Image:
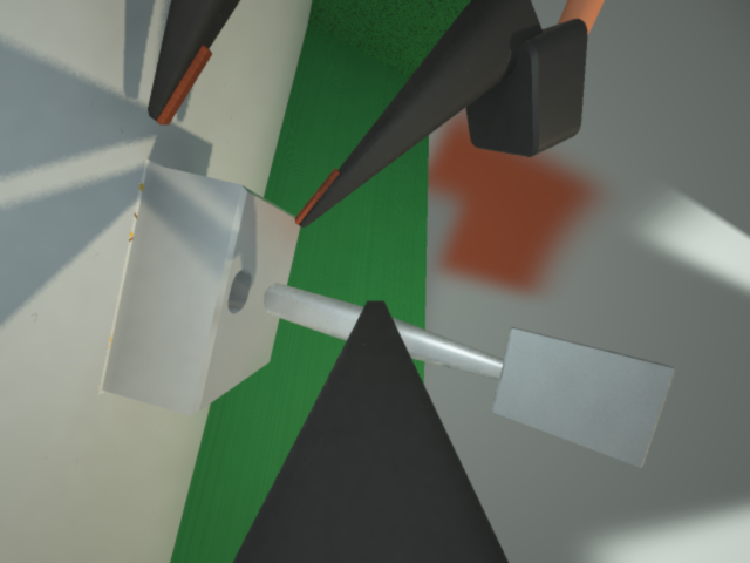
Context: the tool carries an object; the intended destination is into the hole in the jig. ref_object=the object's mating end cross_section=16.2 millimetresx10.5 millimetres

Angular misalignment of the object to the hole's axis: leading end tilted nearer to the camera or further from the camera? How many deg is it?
further, 20.9 deg
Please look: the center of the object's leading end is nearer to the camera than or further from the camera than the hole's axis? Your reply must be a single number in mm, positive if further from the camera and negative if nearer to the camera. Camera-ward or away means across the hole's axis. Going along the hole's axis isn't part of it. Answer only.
4.5
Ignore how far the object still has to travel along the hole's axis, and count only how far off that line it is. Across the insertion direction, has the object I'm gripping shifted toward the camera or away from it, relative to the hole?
It has shifted away from the camera.
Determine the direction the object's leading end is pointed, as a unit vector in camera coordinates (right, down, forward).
[-0.89, -0.20, 0.42]
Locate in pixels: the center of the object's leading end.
(268, 297)
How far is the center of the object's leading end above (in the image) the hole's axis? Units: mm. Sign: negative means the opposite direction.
0.6
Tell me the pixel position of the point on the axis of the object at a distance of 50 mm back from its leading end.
(353, 323)
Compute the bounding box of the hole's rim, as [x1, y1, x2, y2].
[228, 269, 251, 313]
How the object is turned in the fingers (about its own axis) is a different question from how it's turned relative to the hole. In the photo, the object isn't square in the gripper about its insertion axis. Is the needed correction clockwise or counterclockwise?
Counterclockwise
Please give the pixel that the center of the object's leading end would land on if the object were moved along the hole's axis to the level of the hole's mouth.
(245, 291)
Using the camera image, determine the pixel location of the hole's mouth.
(240, 291)
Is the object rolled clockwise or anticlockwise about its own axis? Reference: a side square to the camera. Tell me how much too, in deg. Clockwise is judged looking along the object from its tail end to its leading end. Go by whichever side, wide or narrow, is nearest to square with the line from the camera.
anticlockwise, 20.2 deg
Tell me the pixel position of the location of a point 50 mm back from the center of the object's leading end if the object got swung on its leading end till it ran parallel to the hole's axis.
(364, 321)
